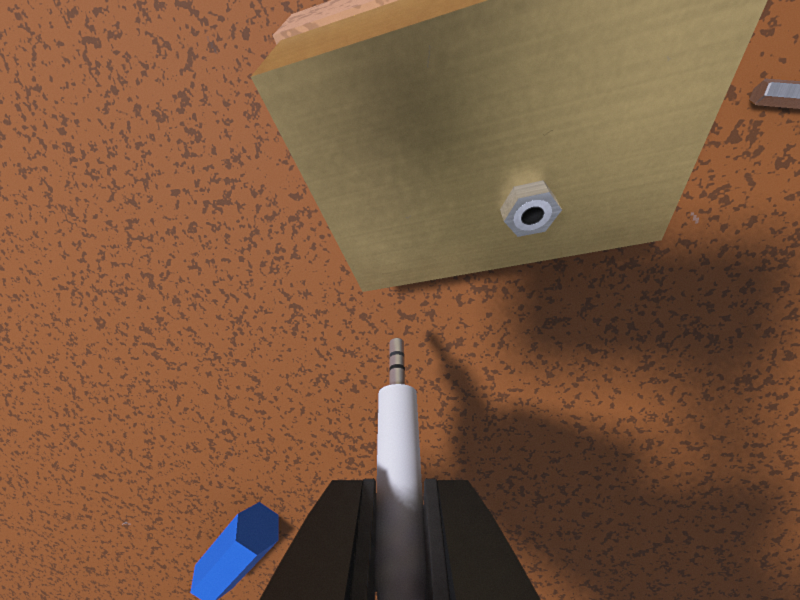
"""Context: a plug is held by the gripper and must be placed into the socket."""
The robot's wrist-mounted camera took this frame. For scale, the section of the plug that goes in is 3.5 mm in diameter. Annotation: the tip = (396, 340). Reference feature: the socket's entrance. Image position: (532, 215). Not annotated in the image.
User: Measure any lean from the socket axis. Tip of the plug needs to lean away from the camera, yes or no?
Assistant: No
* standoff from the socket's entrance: 5.5 mm
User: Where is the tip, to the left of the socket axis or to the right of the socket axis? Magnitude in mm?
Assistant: 31.4 mm left
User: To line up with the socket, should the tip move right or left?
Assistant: right
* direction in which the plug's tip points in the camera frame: [-0.02, -0.75, 0.67]
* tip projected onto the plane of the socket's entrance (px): (396, 322)
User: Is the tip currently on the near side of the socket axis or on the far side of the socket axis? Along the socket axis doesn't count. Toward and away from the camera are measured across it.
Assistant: far side
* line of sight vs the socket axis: 41°
